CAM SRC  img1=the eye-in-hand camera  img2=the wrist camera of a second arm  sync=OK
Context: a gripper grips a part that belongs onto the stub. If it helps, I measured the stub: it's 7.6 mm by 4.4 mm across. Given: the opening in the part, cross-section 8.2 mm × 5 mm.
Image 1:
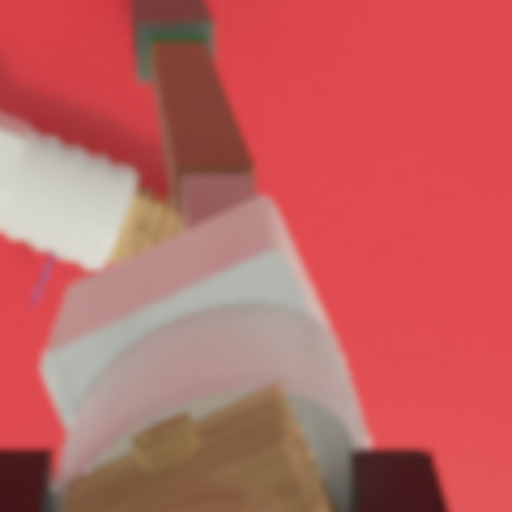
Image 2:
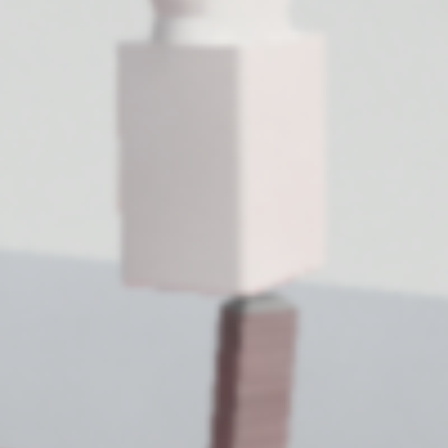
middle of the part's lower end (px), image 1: (204, 327)
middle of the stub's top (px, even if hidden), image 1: (254, 329)
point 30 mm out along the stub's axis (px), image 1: (290, 459)
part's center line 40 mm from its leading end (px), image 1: (206, 471)
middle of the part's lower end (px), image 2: (225, 275)
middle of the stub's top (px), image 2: (260, 297)
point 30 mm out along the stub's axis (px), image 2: (282, 12)
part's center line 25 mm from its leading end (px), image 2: (221, 35)
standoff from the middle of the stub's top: 2.5 mm
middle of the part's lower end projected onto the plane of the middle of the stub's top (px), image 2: (223, 298)
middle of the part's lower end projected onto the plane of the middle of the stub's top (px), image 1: (202, 318)
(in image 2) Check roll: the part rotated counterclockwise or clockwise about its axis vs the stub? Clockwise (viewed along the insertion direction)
counterclockwise
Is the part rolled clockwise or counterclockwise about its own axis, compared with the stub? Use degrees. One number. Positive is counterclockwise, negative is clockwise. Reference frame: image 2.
+25
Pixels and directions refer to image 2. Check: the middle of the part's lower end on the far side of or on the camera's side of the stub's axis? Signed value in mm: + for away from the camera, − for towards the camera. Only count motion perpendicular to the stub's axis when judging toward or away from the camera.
-1.8
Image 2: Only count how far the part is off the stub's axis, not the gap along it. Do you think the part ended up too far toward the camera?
Yes
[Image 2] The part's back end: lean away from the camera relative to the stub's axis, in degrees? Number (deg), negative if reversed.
+1
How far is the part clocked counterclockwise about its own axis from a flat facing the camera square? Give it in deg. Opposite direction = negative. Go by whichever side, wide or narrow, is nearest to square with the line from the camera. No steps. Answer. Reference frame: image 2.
-29
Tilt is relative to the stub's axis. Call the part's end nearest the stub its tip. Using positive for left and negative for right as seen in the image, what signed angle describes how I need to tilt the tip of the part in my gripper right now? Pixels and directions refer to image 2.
5°
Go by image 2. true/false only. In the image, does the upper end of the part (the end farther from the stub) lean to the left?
true
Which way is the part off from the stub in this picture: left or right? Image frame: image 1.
left
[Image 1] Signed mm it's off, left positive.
3.9 mm
